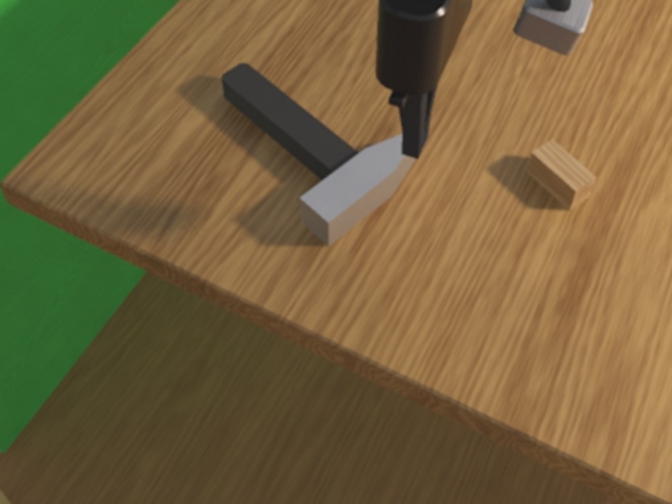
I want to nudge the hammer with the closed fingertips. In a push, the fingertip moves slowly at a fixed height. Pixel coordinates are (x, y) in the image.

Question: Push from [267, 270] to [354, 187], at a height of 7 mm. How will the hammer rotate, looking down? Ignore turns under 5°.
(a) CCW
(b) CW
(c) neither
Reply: c
